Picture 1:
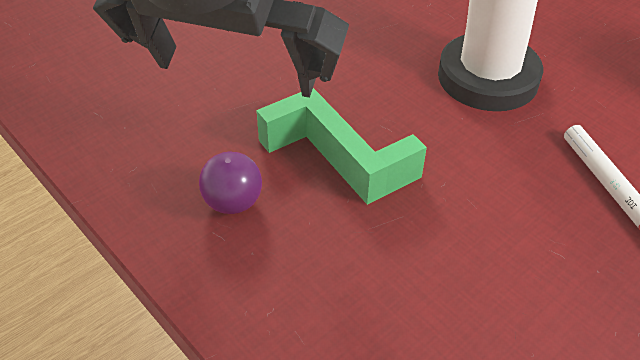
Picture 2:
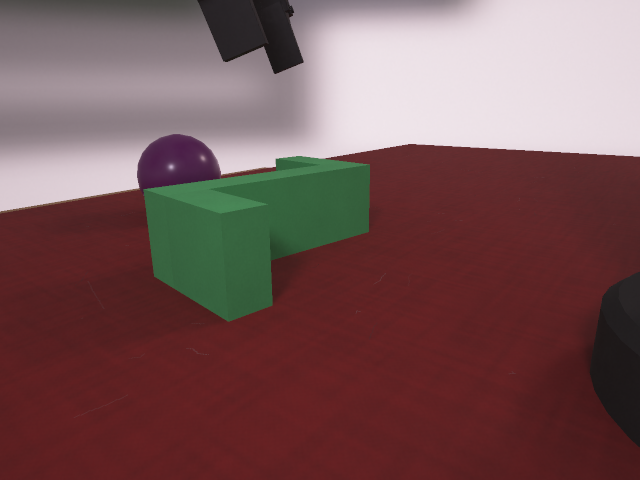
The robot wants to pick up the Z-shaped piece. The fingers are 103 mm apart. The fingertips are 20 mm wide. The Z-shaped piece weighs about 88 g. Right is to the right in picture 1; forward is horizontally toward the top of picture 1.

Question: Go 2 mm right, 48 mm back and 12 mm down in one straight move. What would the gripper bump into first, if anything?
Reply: Nothing
